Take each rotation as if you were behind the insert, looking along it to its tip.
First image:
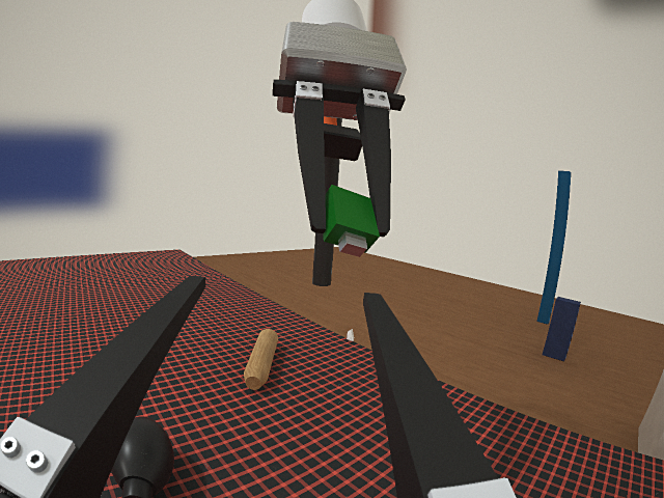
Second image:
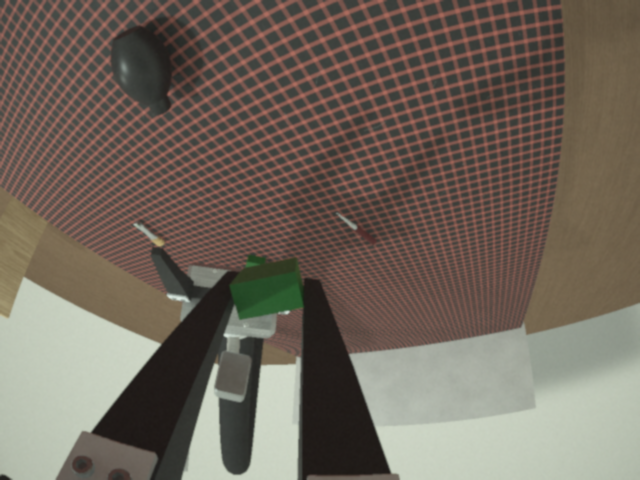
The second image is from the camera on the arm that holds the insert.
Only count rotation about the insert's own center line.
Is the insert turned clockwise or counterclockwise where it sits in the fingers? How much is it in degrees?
Counterclockwise, 18°

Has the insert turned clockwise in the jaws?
No
